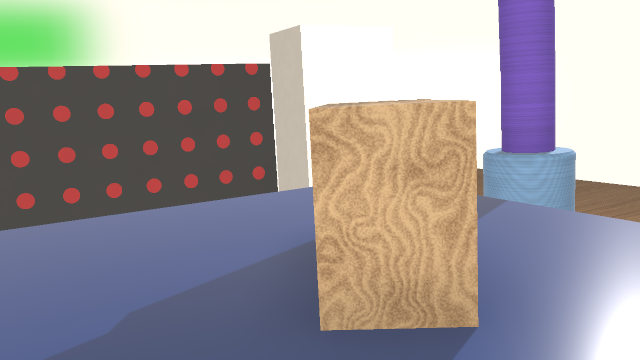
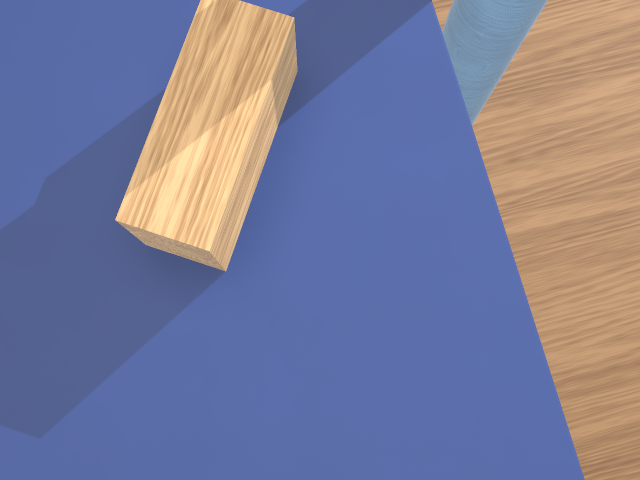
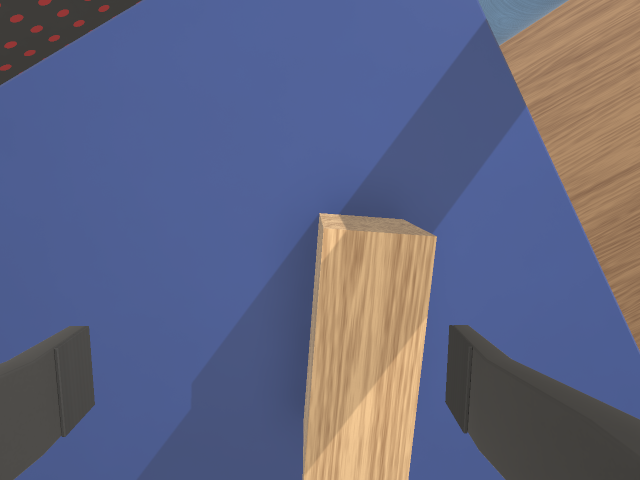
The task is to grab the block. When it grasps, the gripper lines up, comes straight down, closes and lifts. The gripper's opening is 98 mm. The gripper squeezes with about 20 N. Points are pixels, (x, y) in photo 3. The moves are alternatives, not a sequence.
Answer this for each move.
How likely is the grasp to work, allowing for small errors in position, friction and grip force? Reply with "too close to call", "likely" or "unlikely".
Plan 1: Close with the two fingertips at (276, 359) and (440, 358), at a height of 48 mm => likely
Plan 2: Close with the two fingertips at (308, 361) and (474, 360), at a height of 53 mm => too close to call
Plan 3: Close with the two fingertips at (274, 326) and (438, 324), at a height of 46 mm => likely
